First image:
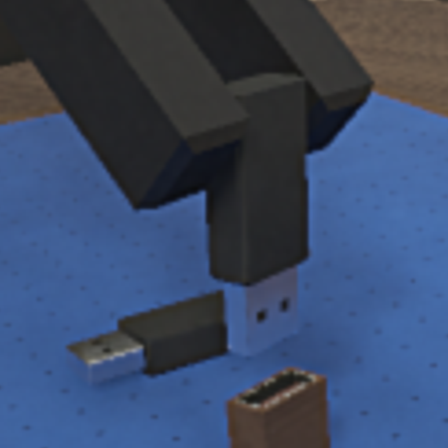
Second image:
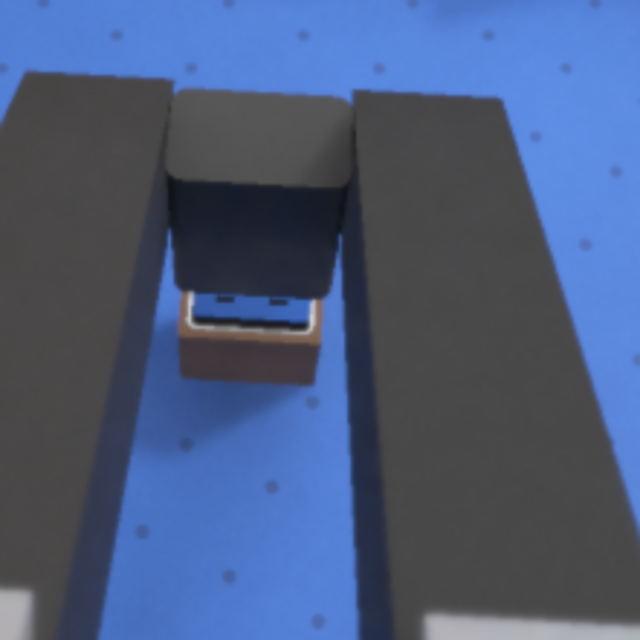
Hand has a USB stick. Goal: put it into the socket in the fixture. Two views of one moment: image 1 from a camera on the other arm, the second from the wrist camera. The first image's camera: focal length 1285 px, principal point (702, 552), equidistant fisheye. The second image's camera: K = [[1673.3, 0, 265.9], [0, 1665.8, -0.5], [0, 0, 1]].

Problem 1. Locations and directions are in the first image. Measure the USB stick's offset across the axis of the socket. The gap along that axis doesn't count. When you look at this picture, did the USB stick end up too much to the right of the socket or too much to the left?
left

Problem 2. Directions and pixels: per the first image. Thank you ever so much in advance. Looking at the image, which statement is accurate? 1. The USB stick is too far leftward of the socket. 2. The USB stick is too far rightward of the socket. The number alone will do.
1

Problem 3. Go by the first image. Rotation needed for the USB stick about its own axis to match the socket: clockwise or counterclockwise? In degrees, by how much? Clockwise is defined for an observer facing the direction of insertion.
0 deg

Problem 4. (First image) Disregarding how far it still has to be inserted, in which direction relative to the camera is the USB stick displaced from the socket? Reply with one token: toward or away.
away
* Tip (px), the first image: (264, 342)
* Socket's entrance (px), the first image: (276, 388)
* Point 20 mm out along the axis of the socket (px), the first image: (269, 267)
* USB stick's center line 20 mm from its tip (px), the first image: (258, 217)
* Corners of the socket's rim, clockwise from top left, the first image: (236, 400), (290, 370), (315, 378), (262, 408)
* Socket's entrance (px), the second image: (251, 305)
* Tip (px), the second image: (252, 298)
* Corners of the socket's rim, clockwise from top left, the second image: (193, 278), (311, 285), (309, 332), (190, 325)
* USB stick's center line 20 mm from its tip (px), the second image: (255, 227)
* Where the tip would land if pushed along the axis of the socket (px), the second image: (251, 321)
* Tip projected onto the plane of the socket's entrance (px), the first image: (267, 386)
